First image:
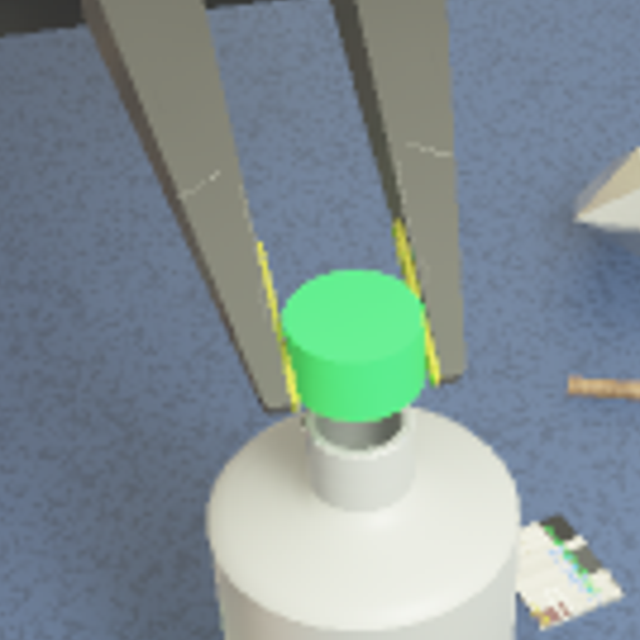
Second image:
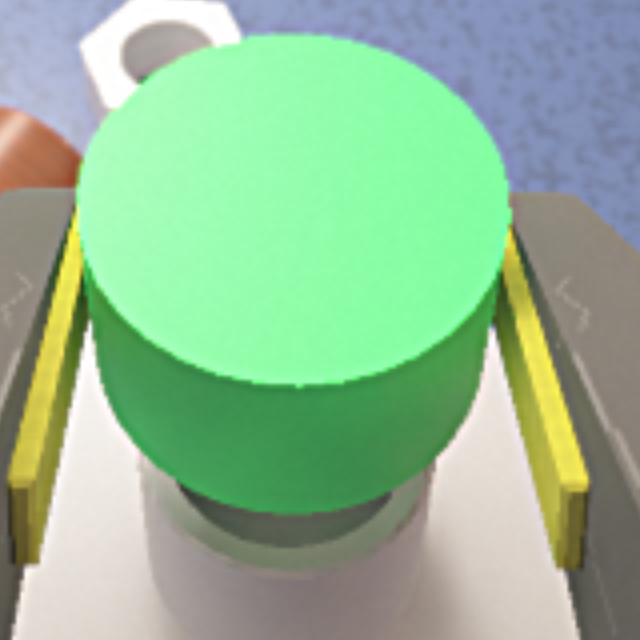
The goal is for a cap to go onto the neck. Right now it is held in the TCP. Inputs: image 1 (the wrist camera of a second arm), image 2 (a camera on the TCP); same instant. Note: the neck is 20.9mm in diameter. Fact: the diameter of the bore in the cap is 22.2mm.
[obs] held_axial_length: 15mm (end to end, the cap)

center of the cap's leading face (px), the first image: [357, 375]
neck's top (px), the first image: [358, 418]
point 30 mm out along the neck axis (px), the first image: [352, 297]
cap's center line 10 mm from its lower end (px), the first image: [354, 334]
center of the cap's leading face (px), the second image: [289, 332]
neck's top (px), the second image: [287, 428]
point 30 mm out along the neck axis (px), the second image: [294, 154]
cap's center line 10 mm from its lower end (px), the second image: [291, 239]
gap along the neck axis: 0.0114 m
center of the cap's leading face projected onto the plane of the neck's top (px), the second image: [287, 423]
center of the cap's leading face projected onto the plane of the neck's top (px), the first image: [359, 419]
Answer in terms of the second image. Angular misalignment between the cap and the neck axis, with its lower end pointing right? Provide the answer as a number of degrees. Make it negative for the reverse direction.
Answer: 0
